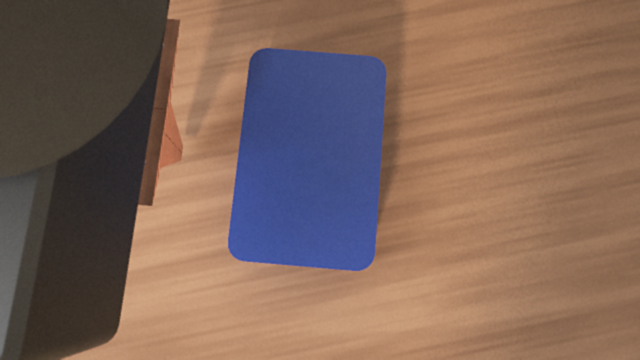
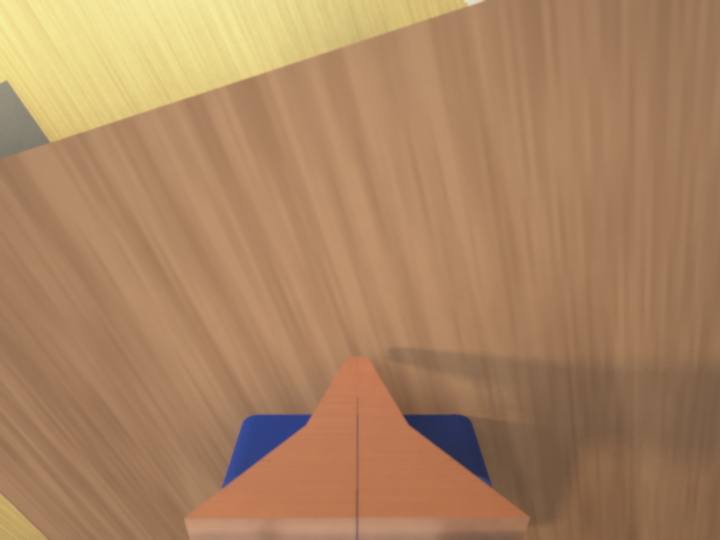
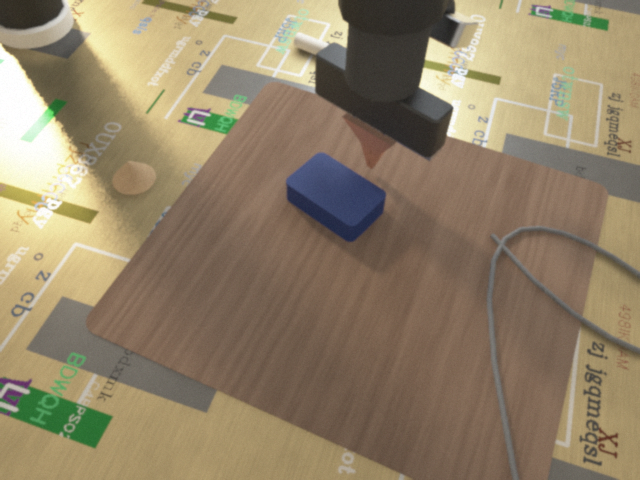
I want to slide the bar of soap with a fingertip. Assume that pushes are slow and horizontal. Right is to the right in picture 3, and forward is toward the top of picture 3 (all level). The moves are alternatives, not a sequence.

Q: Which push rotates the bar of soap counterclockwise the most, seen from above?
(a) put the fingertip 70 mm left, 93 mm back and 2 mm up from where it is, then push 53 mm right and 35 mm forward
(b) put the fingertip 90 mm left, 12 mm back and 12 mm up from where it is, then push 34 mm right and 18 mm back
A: (a)
